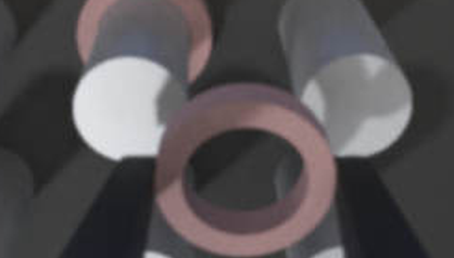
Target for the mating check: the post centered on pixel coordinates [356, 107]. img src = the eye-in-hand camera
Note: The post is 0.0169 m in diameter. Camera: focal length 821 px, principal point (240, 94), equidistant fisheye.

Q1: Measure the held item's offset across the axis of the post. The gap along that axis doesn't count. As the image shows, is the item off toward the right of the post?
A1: No
